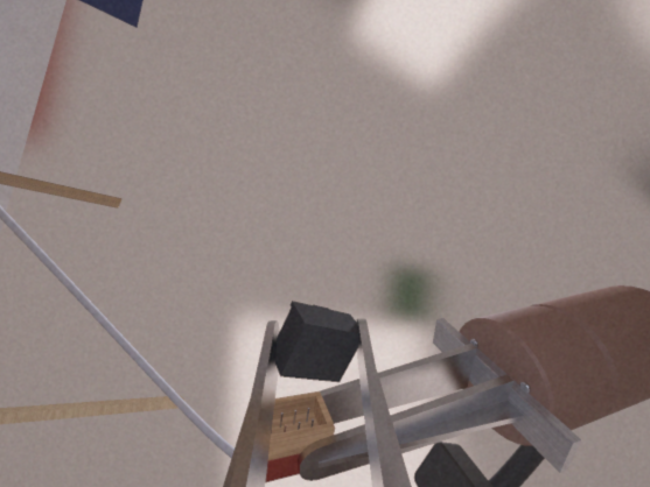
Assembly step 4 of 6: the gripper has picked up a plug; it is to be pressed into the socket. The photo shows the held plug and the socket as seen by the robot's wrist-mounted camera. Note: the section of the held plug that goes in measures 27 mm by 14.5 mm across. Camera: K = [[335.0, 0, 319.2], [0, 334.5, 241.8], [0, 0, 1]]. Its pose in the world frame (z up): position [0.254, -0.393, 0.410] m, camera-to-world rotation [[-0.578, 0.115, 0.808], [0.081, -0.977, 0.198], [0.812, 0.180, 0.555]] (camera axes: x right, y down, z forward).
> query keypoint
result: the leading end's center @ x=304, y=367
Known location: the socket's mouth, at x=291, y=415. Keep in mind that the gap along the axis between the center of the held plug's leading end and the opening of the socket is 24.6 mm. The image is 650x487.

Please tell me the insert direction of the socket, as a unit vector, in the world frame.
[0.47, -0.85, 0.25]
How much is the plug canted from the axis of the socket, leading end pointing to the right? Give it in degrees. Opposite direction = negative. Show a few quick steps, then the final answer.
Leading end at x=304, y=367
20 mm back along its center line: x=326, y=325
If it were straight, that would be at x=310, y=325
The difference has a component of 15.3 px to the right
At about 2.61 px/mm, that's 15.3 / 2.61 = 5.9 mm
Its rear end leans asin(5.9 / 20) = 17° that way, so its leading end points to the left
Answer: -17
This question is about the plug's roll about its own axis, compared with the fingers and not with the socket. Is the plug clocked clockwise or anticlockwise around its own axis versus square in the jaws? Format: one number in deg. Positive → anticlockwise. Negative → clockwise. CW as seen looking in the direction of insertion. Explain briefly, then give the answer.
Across its leading end, its midline runs from x=274, y=363 to x=332, y=370
Square in the fingers, that would run from x=273, y=354 to x=335, y=380
So it's rolled about 25° anticlockwise
Answer: +25
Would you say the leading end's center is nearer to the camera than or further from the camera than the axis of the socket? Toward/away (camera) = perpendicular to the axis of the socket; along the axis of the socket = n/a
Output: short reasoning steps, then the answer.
Leading end at x=304, y=367, socket at x=291, y=415
Gap along the axis ≈ 24.6 mm
Pushed straight in, it lands at x=298, y=413
Its miss has a component of 2.8 px further from the camera
Scale that way ≈ 1.98 px/mm
Offset = 2.8 / 1.98 = 1.4 mm
Answer: further
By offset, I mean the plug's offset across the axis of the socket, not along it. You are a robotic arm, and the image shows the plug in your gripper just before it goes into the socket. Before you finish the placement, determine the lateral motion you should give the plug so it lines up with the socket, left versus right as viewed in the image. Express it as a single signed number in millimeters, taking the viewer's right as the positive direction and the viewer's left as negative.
-2.8 mm
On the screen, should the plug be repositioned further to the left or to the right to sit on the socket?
It should be repositioned further to the left.
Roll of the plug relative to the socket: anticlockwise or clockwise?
anticlockwise
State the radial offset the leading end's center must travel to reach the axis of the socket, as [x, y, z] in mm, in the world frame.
[0.6, -0.6, -3.1]
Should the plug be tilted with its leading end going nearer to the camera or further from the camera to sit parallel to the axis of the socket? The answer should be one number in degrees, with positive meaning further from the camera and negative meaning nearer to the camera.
+8
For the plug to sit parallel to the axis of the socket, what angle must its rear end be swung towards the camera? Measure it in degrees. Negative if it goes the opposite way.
+8
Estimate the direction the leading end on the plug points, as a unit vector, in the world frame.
[0.51, -0.86, -0.07]
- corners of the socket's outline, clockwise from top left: x=255, y=406, x=315, y=396, x=327, y=423, x=261, y=437
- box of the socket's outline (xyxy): [255, 396, 327, 437]
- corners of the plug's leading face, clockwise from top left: x=269, y=351, x=325, y=359, x=339, y=383, x=279, y=377
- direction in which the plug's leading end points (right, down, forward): [-0.42, 0.88, 0.20]
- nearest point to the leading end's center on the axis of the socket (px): x=297, y=368
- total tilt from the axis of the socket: 19 degrees
